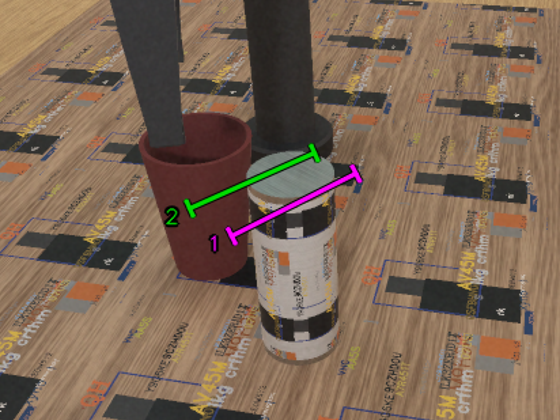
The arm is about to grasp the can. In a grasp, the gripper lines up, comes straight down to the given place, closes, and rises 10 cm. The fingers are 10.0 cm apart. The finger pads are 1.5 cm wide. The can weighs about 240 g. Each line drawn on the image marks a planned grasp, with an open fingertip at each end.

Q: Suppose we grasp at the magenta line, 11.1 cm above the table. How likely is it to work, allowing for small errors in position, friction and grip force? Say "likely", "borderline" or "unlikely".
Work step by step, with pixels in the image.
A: Open fingertips: [231, 236] and [355, 173]
Way in: clear.
The fingers overlap it by 2.3 cm from their tips.
Width at the pads: 5.2 cm
Once gripped, the pads press on it head-on.
Weight: about 240 g
Center of mass: [296, 261], 0.1 cm horizontally from the middle of where it's gripped
The pads can hold that.
Answer: likely
